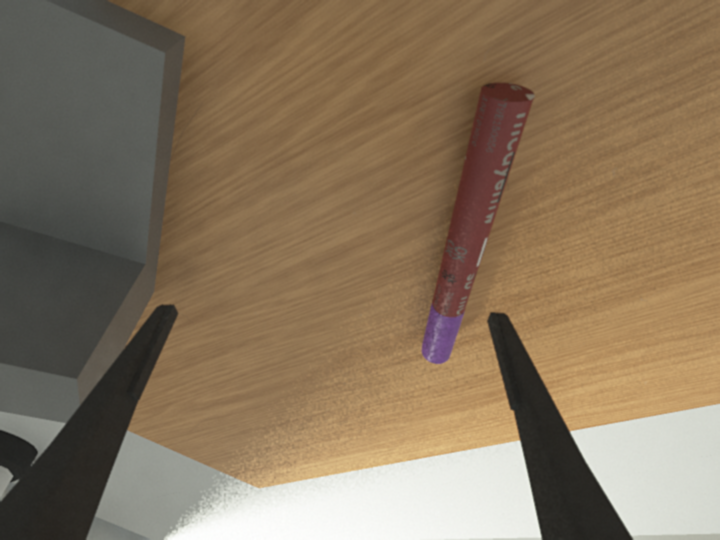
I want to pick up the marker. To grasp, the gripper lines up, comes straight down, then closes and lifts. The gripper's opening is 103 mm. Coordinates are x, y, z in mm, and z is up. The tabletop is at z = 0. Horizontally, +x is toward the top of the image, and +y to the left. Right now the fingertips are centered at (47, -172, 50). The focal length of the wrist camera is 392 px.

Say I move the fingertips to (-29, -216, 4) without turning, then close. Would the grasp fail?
No.

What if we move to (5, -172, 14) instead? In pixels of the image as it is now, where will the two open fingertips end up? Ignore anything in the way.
(232, 305) and (451, 310)

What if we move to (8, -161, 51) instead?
(180, 370) and (437, 377)

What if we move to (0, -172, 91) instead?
(178, 488) and (482, 497)
